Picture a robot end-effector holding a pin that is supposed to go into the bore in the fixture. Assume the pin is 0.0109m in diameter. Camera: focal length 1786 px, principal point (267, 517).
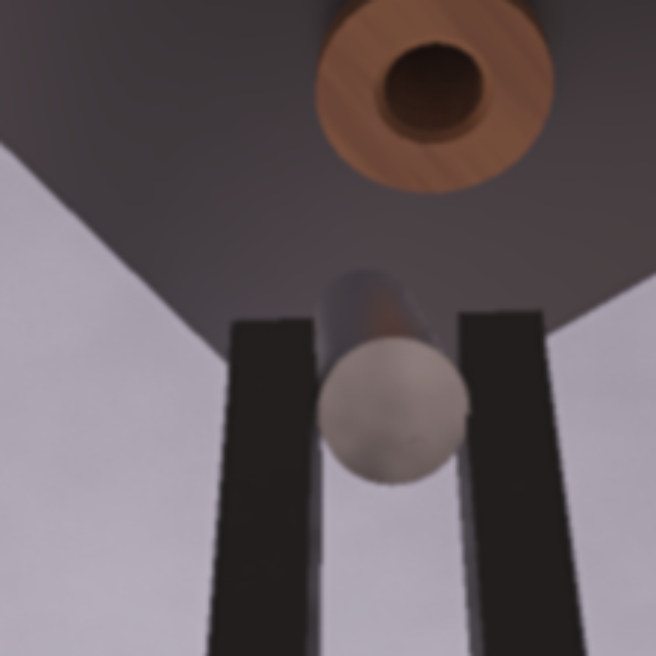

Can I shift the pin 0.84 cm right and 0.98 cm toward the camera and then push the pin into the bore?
No. Swing the pin's rear end 3° left and 31° away from the camera, pivoting on its tip. Then make that move, and slide it straight in.
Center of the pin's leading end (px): (365, 320)
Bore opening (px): (434, 92)
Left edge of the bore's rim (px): (383, 95)
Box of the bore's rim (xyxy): [383, 46, 484, 136]
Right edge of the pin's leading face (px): (417, 317)
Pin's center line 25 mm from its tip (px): (375, 351)
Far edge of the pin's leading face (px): (369, 371)
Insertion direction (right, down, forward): [0.03, -0.69, 0.72]
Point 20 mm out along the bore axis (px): (440, 191)
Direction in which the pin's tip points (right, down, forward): [0.02, -0.22, 0.98]
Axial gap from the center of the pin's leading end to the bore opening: 2.87 cm
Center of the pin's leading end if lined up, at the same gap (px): (444, 239)
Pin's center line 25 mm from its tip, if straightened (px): (367, 480)
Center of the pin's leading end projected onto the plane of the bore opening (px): (363, 170)
